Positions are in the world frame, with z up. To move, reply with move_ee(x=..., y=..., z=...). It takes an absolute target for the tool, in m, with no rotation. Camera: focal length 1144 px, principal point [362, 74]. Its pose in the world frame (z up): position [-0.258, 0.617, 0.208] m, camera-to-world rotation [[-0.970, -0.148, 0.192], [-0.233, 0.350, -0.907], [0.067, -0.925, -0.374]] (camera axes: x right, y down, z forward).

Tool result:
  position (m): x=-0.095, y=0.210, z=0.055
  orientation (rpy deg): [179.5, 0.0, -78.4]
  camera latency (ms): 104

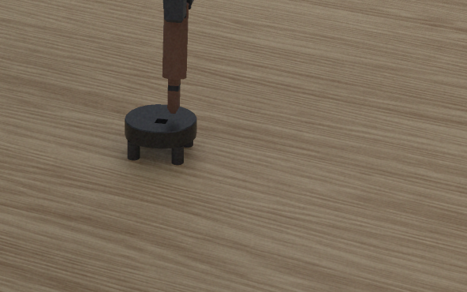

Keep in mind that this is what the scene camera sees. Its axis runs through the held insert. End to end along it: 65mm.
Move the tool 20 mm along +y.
move_ee(x=-0.095, y=0.230, z=0.055)
